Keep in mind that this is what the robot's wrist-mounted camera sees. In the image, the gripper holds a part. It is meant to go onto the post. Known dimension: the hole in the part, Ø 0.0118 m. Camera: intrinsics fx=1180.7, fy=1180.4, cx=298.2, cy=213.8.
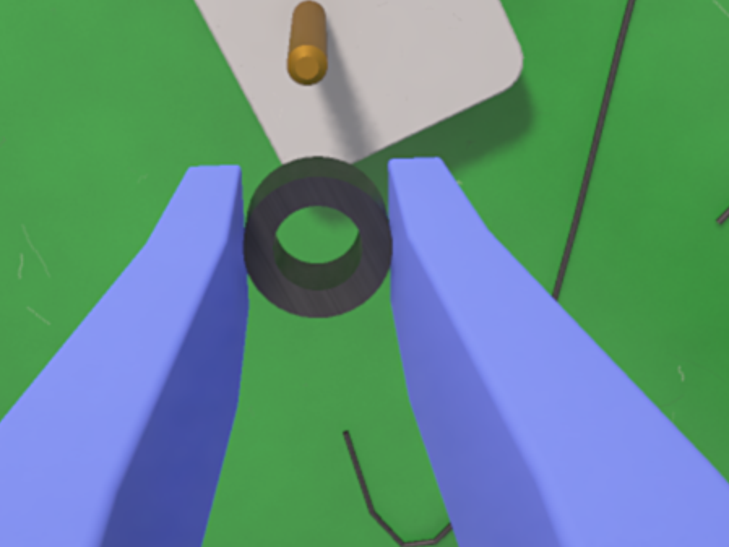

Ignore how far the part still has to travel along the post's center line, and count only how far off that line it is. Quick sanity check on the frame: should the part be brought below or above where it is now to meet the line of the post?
Above
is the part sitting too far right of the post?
yes
